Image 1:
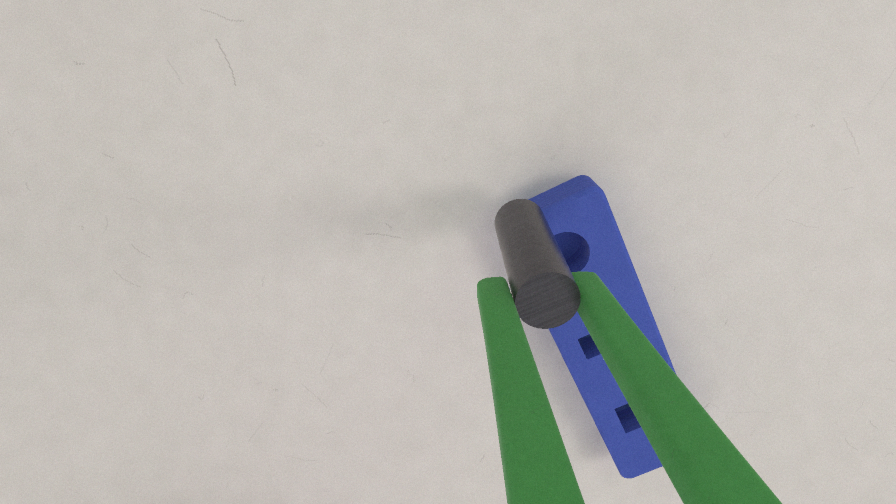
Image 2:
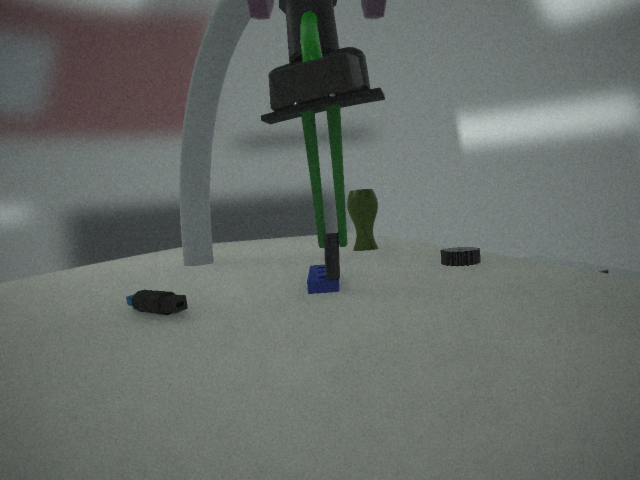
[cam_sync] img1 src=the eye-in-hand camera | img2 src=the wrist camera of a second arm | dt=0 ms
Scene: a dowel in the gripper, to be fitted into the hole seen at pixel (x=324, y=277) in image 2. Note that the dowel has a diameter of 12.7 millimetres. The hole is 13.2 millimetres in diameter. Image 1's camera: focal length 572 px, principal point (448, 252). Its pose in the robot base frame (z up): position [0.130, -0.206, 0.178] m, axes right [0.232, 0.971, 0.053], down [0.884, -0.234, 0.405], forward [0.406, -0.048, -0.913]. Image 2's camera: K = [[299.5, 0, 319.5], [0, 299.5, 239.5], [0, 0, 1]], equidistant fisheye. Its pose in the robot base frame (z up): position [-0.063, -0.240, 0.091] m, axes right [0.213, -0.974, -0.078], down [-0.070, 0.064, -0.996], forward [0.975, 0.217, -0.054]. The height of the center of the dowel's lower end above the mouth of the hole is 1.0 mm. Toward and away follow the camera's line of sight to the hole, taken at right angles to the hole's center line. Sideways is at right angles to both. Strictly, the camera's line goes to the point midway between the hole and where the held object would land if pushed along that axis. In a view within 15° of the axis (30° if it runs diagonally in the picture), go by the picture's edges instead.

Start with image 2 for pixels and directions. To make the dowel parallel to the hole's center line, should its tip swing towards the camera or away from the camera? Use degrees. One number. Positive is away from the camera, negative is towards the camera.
1
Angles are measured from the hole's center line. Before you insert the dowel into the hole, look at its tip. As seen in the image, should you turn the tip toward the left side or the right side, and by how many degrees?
The right side, 2 degrees
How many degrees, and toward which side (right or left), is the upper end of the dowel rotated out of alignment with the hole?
2° to the right
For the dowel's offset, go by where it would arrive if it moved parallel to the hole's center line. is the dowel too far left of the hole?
no
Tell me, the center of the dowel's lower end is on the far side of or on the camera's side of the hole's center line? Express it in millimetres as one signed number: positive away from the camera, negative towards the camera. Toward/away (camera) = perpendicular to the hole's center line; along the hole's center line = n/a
-14.4
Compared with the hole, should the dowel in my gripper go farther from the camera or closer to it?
It should go farther from the camera.
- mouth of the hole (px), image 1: (565, 255)
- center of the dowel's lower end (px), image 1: (519, 222)
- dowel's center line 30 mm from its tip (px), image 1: (539, 279)
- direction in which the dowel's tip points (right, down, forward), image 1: [-0.03, -0.44, 0.90]
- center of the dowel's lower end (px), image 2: (332, 278)
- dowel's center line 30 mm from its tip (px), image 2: (331, 243)
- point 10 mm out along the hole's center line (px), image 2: (323, 266)
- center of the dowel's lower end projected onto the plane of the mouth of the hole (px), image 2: (332, 279)
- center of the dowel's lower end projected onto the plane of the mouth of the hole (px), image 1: (518, 220)
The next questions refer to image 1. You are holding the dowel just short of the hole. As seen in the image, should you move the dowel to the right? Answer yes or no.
Yes
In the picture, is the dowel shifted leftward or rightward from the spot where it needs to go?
It's shifted leftward.
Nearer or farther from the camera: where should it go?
farther
